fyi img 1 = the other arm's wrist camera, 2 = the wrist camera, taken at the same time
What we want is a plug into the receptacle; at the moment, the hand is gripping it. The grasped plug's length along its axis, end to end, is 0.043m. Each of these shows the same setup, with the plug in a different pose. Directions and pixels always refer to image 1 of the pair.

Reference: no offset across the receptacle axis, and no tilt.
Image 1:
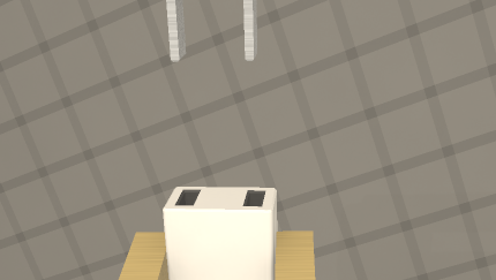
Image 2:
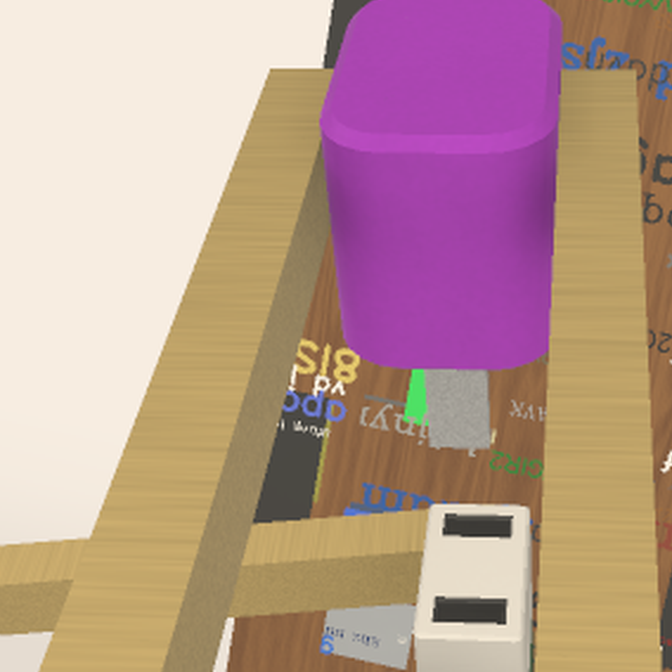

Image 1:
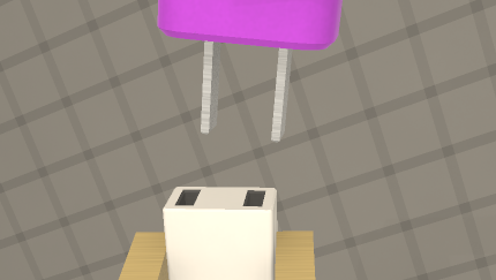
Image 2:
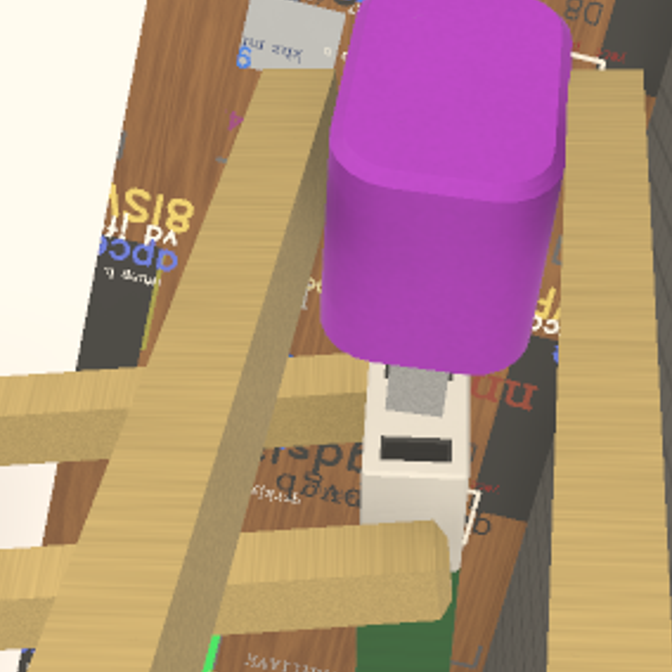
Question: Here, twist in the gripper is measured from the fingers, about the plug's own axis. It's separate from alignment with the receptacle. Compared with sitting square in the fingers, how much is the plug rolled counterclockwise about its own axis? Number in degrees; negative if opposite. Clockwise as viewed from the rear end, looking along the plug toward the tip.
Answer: -1
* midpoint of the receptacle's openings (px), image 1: [221, 197]
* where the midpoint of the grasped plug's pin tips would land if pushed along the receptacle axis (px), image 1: [244, 198]

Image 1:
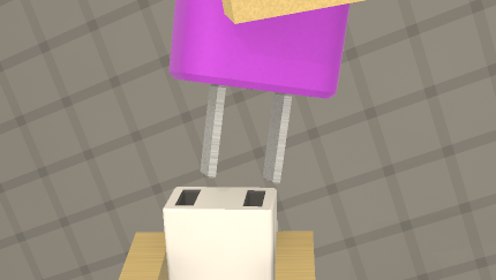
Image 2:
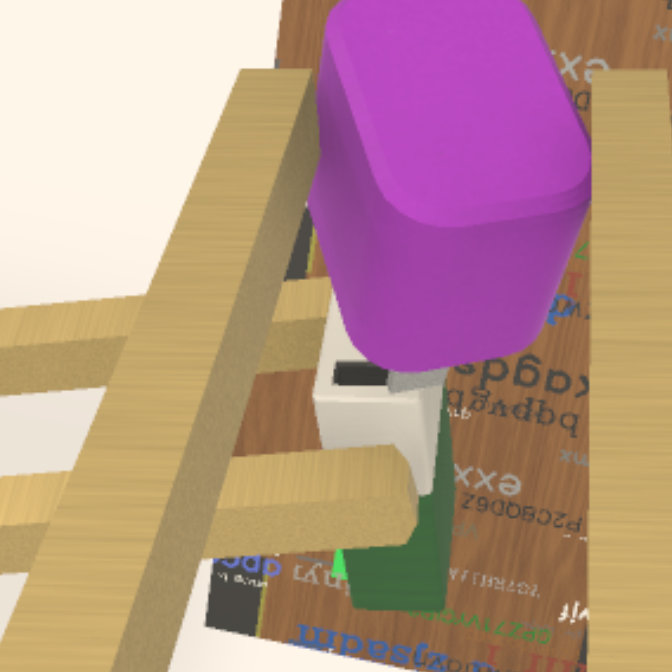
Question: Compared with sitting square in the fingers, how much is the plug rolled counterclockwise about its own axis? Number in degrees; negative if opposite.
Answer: 21
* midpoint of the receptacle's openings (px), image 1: [221, 197]
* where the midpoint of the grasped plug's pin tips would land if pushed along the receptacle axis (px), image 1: [240, 191]

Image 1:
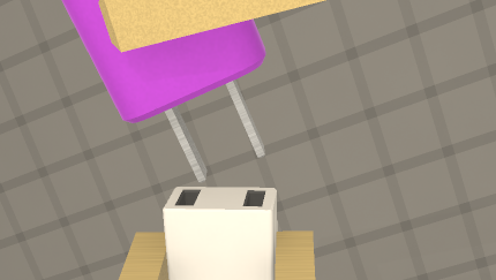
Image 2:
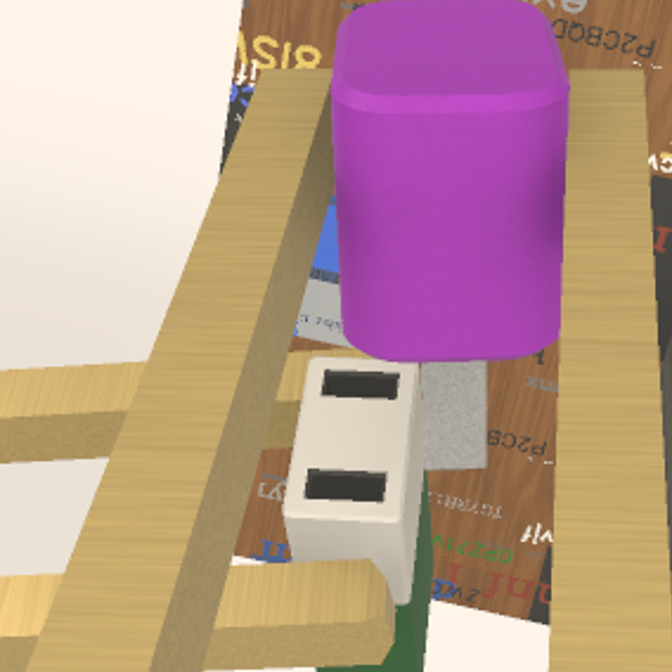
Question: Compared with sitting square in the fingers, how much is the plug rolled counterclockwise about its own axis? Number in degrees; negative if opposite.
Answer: 7
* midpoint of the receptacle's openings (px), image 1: [221, 197]
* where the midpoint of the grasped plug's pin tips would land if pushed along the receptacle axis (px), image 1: [233, 178]

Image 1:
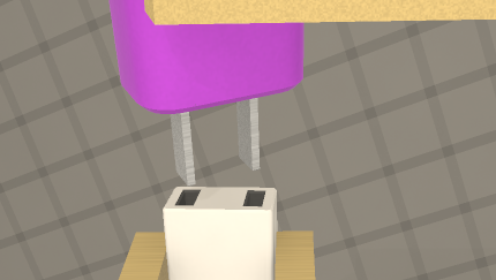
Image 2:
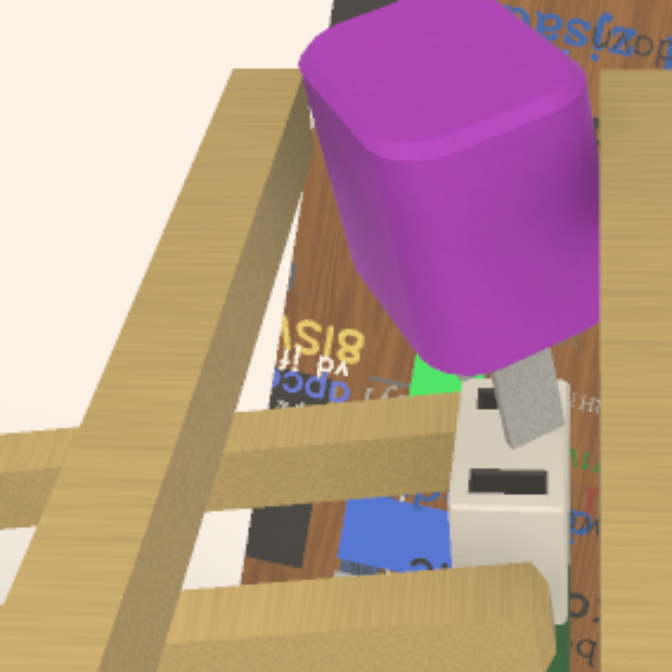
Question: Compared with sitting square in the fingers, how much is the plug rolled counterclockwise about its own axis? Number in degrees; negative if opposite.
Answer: 29
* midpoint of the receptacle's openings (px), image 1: [221, 197]
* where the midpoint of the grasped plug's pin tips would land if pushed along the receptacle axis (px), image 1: [219, 197]

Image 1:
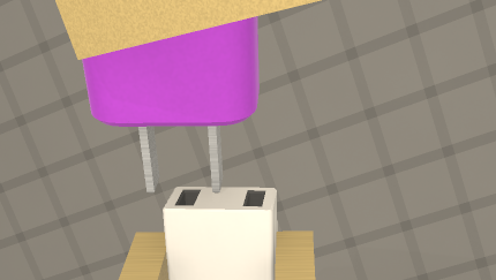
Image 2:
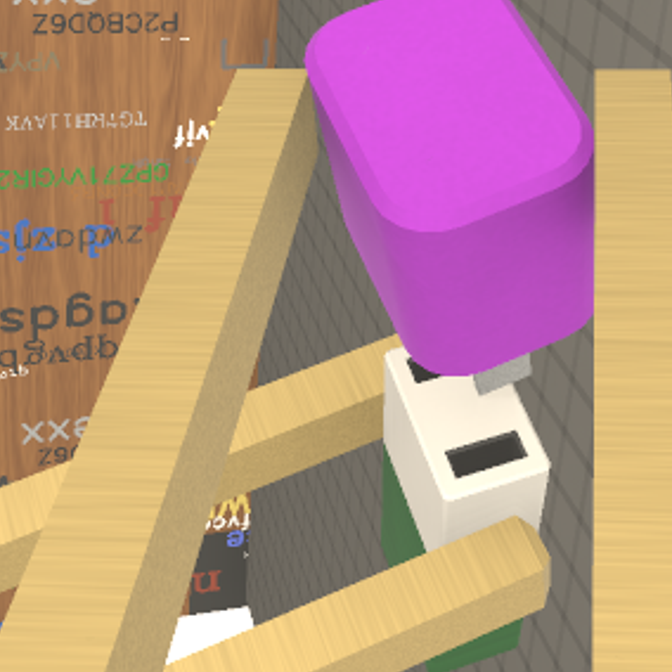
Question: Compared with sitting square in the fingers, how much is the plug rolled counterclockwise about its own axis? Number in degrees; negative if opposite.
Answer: 27
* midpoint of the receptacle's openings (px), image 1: [221, 197]
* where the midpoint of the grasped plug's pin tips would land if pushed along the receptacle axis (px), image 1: [185, 188]
